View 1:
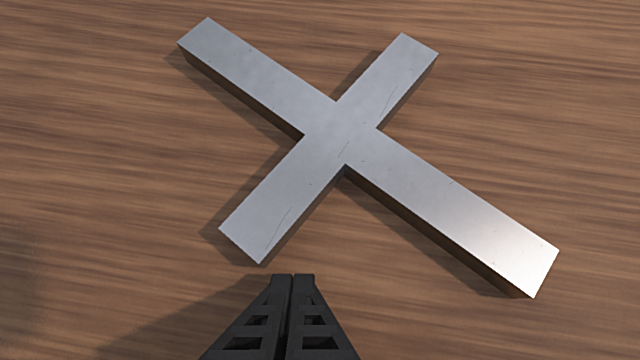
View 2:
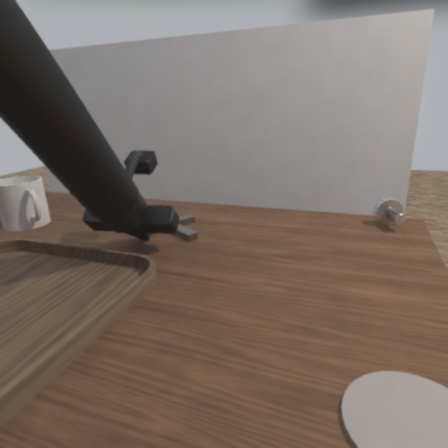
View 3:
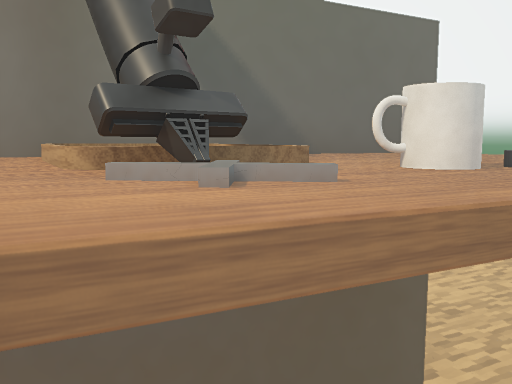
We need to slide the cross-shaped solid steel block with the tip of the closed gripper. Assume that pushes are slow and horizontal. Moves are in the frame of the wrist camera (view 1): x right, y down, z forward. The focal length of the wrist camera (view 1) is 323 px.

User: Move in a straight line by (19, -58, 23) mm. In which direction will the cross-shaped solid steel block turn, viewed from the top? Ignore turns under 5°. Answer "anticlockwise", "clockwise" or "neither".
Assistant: neither

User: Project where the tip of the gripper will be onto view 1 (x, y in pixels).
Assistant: (346, 129)

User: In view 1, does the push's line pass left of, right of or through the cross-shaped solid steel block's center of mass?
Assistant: Through it
